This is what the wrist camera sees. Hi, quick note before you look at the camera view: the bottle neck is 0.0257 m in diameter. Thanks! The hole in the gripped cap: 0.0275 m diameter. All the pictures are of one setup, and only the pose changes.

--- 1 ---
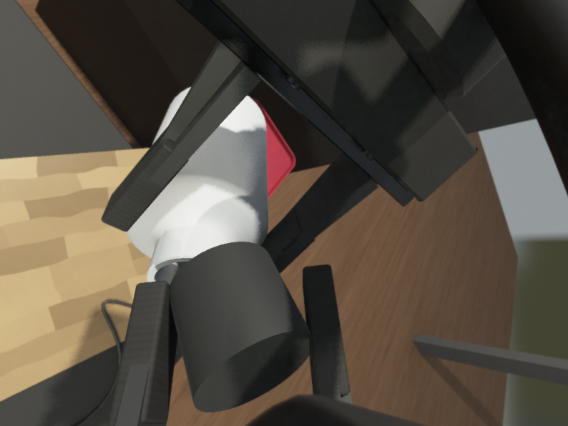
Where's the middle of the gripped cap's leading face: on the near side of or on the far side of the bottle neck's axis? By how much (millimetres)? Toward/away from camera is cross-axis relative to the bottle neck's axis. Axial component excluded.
Near side, 11.9 mm
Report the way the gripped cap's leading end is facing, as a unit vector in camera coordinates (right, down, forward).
[-0.48, -0.58, 0.66]
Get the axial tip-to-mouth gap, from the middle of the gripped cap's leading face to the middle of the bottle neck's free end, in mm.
6.2 mm

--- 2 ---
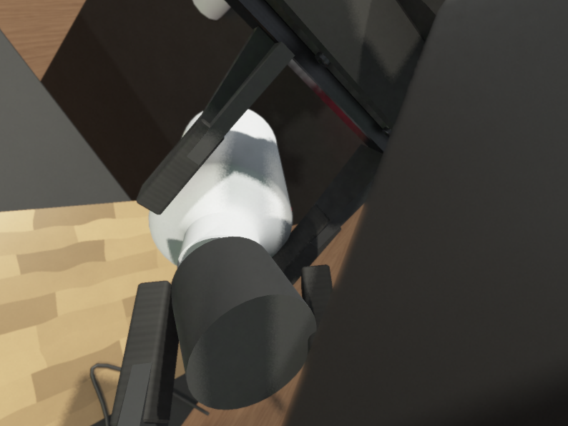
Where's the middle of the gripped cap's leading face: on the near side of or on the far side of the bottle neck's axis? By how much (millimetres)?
Near side, 0.5 mm
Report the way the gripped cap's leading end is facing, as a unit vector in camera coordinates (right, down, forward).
[-0.48, -0.31, 0.82]
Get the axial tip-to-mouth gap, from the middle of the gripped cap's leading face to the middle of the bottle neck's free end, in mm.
6.5 mm

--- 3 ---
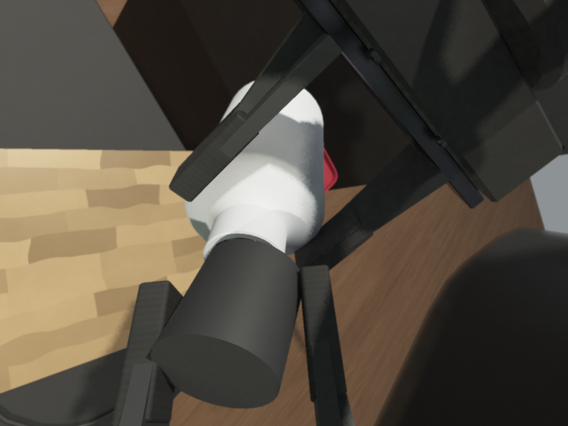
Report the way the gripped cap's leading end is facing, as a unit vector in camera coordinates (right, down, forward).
[0.15, -0.53, 0.83]
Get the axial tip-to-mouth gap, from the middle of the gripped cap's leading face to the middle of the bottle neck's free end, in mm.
6.1 mm

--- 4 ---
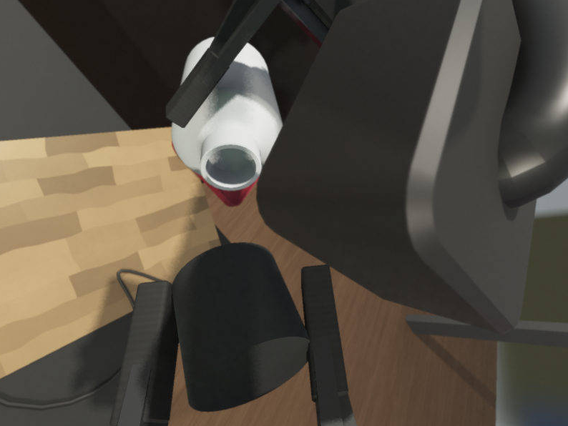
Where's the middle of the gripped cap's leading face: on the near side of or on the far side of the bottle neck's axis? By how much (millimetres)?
Near side, 0.4 mm
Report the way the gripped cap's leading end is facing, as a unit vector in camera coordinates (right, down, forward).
[-0.42, -0.60, 0.68]
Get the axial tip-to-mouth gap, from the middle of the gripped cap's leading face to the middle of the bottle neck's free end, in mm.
55.5 mm

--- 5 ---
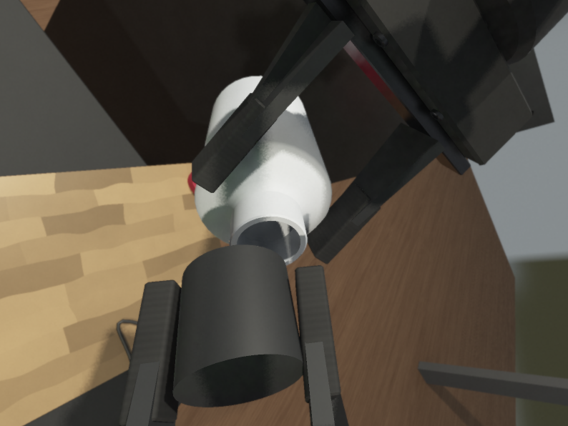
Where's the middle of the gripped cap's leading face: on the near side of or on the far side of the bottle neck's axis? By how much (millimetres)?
Far side, 2.0 mm
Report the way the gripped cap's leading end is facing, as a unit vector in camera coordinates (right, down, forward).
[-0.22, -0.66, 0.71]
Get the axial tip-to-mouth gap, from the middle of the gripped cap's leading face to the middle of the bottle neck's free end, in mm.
10.5 mm

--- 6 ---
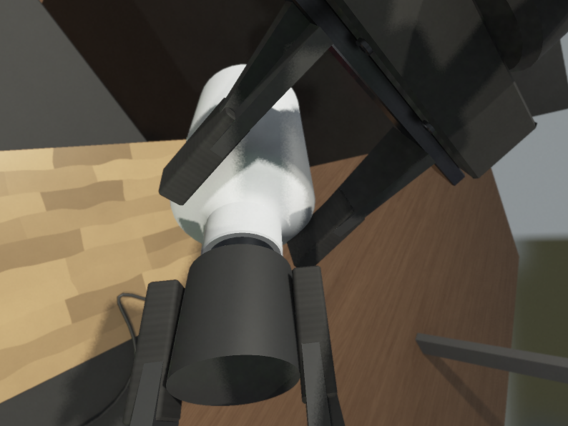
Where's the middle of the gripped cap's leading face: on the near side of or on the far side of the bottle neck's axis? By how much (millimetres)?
0.0 mm
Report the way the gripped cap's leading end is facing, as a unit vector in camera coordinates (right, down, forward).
[-0.12, -0.65, 0.75]
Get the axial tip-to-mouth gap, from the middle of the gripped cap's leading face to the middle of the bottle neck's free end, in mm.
6.5 mm

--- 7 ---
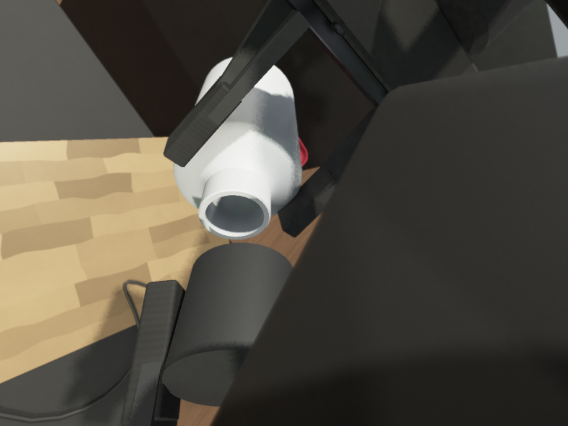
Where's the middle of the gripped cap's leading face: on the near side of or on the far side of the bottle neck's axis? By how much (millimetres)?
Near side, 1.1 mm
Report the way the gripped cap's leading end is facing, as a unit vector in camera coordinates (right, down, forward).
[-0.07, -0.61, 0.79]
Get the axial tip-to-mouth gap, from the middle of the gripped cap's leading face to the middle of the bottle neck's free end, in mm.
26.2 mm

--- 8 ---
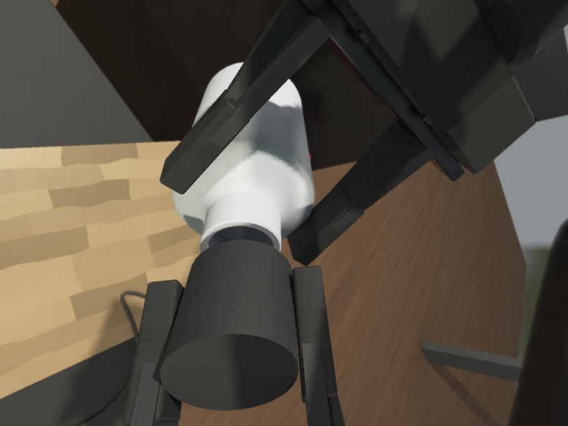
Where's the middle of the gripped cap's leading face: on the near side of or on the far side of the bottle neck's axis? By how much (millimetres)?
Far side, 2.0 mm
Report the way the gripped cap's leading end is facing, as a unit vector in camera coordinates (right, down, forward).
[-0.11, -0.52, 0.85]
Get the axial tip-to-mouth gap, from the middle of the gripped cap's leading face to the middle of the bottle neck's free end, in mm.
9.6 mm
